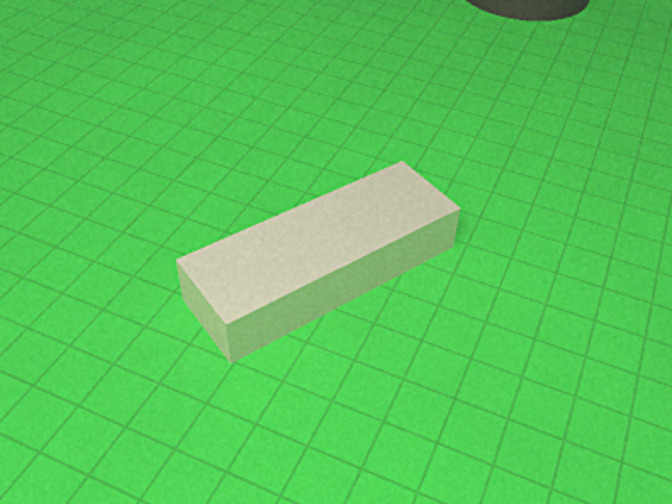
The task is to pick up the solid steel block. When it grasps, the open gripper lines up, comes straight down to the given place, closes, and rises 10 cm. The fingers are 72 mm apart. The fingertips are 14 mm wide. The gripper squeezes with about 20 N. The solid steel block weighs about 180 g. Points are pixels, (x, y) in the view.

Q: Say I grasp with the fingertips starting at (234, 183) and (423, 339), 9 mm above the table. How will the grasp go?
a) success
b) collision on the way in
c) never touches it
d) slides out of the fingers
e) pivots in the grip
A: a
